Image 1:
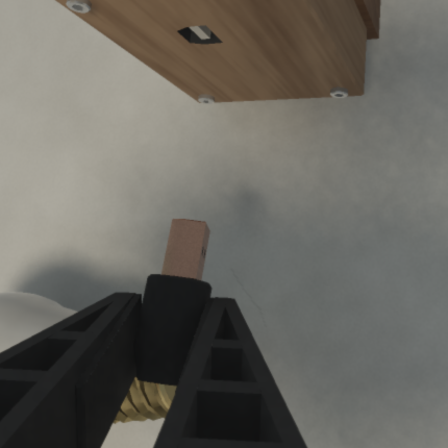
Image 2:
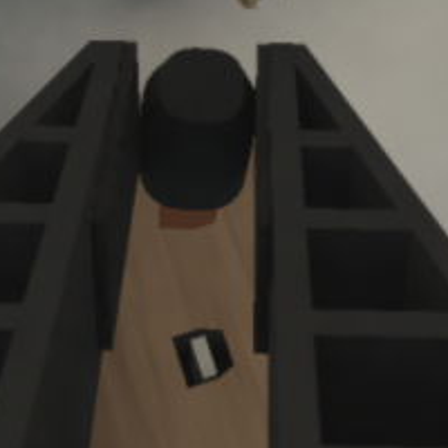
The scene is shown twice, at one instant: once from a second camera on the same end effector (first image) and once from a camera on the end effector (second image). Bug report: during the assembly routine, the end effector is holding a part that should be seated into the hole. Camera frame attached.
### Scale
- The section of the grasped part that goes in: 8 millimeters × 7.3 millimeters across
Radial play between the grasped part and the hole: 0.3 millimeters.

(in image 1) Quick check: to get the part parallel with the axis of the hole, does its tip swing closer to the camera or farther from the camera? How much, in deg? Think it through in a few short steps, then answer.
Tip at (191, 223)
30 mm back along its center line: (163, 372)
If it were straight, that would be at (174, 371)
The difference has a component of 2.0 px closer to the camera
At about 0.75 px/mm, that's 2.0 / 0.75 = 2.7 mm
Its tail end leans asin(2.7 / 30) = 5° that way, so its tip points farther from the camera
=> 5 degrees closer
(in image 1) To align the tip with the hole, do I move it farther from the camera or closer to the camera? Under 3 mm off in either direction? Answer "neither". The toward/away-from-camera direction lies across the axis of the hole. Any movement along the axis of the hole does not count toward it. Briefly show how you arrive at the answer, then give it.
Image 1: tip at (191, 223), hole at (198, 35)
Image 2: tip at (188, 201), hole at (203, 355)
Let g be the gap along the axis, d the offset away from image 1's camera, and s the offset to the right in image 1
s ≈ 3.1 mm
In image 1 it looks 38.9 mm out along the axis: 0.91 g + 0.42 d - 0.01 s = 38.9
In image 2 it looks 19.1 mm out along the axis: 0.37 g + 0.91 d + 0.18 s = 19.1
Solving: g = 41.1 mm, d = 3.7 mm
=> Closer
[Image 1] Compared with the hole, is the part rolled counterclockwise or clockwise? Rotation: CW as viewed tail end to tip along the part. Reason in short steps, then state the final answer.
Across its tip, its midline runs from (174, 221) to (208, 225)
Matched to the hole, that would run from (176, 222) to (206, 224)
So it's rolled about 20° clockwise
=> Clockwise
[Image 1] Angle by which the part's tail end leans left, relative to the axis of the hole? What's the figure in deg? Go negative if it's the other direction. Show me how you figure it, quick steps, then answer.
Tip at (191, 223)
30 mm back along its center line: (163, 372)
If it were straight, that would be at (174, 371)
The difference has a component of 11.2 px left
At about 5.1 px/mm, that's 11.2 / 5.1 = 2.2 mm
Its tail end leans asin(2.2 / 30) = 4° that way, so its tip points right
=> 4
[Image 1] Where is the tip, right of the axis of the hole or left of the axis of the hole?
Right
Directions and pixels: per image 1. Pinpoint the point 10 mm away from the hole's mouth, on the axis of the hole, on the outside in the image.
(193, 78)
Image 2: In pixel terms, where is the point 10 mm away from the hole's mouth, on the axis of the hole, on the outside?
(204, 328)
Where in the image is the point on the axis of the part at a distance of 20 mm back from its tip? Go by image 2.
(196, 133)
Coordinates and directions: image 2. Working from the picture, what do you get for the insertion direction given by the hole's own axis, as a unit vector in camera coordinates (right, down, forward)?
[-0.02, 0.62, 0.79]
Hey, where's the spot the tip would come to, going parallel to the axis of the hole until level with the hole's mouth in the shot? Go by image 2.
(189, 330)
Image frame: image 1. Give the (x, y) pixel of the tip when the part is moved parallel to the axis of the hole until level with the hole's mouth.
(211, 44)
